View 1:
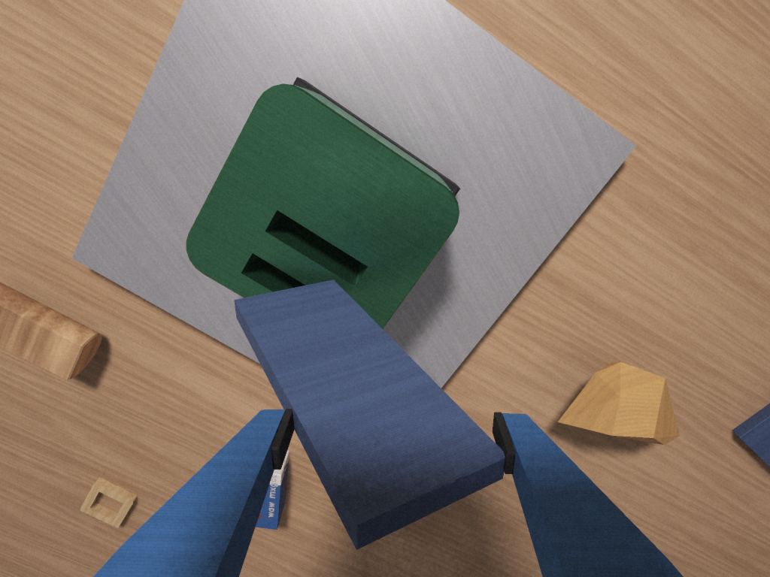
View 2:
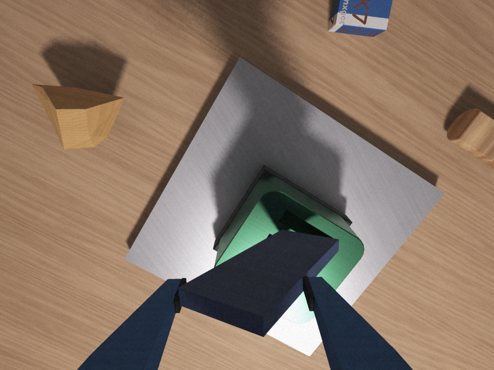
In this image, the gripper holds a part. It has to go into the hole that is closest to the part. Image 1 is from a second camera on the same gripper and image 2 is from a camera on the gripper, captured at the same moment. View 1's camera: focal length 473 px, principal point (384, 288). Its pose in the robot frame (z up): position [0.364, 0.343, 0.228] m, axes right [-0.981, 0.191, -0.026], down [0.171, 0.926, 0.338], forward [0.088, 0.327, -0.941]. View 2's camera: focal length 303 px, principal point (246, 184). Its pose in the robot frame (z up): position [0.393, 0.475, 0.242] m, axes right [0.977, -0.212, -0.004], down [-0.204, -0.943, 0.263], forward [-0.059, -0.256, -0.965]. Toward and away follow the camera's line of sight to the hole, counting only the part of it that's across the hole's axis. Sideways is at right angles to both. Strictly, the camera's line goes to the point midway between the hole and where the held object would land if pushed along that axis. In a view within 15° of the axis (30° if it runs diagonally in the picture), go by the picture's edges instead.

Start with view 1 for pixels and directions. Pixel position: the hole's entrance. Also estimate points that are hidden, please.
(291, 289)

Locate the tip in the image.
(286, 297)

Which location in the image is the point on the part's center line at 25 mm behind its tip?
(313, 334)

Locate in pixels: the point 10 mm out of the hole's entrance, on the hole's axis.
(285, 299)

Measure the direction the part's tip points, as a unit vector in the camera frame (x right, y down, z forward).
[-0.48, -0.42, 0.77]

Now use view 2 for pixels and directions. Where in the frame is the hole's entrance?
(306, 230)

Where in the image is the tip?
(309, 239)

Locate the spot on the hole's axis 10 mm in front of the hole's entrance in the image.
(310, 237)

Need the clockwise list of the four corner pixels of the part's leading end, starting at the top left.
(282, 229), (339, 239), (338, 250), (281, 240)

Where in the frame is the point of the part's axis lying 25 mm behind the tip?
(292, 252)

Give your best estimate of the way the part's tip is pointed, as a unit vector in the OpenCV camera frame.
[0.51, -0.11, 0.85]

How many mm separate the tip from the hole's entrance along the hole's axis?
10.8 mm

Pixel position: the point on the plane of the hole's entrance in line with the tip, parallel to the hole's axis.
(305, 232)

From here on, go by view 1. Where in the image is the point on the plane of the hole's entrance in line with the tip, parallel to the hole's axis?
(293, 287)

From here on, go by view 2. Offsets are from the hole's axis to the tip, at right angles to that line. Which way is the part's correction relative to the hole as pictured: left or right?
Right

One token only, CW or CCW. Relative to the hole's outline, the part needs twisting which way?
CW

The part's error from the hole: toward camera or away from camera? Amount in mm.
Away from camera, 0.7 mm.

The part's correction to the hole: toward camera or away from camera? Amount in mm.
Toward camera, 0.7 mm.

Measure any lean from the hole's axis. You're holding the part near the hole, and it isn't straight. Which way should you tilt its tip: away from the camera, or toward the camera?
toward

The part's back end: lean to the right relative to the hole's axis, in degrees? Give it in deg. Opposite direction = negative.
-24

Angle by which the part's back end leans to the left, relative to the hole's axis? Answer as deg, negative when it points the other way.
24

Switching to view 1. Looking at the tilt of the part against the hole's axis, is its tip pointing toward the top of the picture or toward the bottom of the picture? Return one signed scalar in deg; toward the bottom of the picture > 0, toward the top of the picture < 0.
-8

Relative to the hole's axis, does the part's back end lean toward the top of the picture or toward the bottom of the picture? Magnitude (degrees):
down, 8°

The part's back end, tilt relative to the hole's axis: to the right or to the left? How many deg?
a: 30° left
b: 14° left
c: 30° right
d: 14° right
c

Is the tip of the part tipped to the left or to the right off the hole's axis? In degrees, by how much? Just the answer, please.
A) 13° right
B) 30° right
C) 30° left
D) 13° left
C
